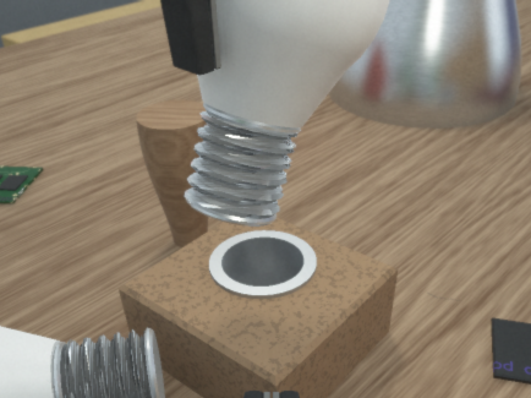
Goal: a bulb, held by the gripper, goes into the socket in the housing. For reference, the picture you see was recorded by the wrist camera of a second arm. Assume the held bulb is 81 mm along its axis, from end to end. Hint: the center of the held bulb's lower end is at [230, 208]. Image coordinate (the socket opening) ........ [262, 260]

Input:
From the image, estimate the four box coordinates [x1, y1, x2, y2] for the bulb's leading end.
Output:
[187, 193, 272, 226]

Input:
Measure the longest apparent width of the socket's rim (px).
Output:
83 px

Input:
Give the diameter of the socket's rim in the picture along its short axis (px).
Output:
49 px

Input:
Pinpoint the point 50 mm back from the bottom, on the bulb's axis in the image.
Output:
[277, 8]

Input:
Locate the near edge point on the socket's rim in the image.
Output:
[265, 286]

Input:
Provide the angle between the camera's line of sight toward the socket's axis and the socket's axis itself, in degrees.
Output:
53°

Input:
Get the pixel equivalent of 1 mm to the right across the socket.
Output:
3.0

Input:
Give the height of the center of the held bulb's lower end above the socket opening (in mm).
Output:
31.1 mm

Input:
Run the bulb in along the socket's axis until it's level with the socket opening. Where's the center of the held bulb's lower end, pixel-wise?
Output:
[238, 296]

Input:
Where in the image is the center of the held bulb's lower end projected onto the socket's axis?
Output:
[258, 175]

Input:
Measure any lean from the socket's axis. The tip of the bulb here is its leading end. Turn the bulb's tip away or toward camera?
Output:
away

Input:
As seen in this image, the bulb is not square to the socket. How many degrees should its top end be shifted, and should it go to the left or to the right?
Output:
17 degrees, to the left

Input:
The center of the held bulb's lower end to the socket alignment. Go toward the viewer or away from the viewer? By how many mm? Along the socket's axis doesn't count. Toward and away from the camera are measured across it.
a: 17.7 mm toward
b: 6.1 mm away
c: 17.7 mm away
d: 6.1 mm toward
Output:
c

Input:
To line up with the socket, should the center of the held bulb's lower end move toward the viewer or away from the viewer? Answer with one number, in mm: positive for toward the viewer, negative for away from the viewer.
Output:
-17.7

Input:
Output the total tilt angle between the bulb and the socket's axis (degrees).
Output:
21°
